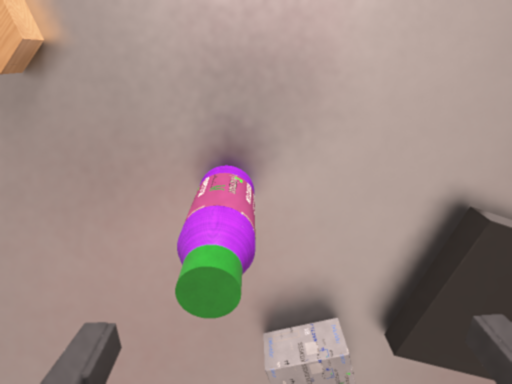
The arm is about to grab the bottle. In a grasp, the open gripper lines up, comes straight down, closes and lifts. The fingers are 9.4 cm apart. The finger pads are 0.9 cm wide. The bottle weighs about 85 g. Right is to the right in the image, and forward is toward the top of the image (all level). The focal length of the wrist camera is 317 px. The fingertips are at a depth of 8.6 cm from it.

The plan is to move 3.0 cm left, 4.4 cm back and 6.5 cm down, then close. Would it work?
No.

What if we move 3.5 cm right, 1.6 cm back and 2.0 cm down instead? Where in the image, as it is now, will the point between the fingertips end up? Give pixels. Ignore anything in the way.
(385, 319)

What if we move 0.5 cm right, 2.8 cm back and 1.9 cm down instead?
(297, 347)

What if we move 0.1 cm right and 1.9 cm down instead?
(291, 284)

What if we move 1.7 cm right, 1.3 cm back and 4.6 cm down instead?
(318, 266)
